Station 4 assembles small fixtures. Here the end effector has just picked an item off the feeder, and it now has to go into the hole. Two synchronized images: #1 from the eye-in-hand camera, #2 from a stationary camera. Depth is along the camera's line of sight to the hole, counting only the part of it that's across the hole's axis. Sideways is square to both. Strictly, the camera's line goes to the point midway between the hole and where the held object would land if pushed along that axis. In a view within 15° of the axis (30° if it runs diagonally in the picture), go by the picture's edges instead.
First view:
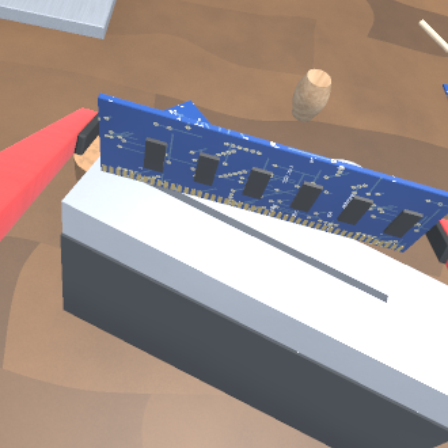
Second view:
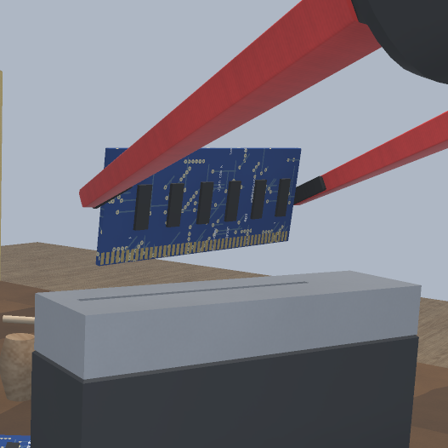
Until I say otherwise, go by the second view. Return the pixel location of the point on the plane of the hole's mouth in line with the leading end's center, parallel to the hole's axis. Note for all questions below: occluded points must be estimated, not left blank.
[201, 291]
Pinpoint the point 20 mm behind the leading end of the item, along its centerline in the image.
[210, 192]
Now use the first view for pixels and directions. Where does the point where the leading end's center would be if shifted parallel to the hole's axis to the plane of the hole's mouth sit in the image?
[245, 233]
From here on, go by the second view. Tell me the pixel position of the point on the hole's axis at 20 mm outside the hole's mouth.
[205, 231]
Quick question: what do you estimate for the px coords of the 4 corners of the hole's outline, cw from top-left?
[79, 299], [301, 281], [307, 283], [84, 300]
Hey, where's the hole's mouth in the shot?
[202, 290]
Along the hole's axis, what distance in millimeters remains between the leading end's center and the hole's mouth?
13.4 mm
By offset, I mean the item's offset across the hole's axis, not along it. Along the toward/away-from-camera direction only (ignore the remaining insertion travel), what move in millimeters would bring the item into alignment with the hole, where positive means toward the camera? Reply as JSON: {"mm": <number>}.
{"mm": -2.2}
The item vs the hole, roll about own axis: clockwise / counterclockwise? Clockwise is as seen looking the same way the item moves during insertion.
counterclockwise
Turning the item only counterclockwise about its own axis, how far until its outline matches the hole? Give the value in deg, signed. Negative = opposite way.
-13
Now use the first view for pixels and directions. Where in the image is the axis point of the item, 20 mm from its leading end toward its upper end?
[272, 177]
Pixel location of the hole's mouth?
[252, 232]
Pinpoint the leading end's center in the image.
[256, 210]
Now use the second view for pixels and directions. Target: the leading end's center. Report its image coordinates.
[203, 251]
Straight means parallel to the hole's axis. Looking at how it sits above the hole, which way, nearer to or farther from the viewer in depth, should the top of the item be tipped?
Away from the viewer
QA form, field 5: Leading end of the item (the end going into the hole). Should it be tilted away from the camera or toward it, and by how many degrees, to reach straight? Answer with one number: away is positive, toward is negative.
-5°
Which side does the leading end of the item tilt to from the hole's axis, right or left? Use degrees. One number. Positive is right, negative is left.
-4
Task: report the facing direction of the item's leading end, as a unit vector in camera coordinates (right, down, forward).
[-0.09, 0.97, 0.23]
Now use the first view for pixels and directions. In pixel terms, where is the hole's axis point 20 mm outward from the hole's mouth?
[269, 197]
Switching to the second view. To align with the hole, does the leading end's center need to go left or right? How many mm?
right, 0.5 mm
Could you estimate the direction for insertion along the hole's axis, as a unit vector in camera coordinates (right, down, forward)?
[-0.03, 0.99, 0.14]
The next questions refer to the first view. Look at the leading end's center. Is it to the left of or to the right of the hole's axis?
left
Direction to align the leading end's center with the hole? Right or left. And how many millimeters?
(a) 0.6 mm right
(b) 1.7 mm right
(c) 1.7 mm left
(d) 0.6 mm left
b
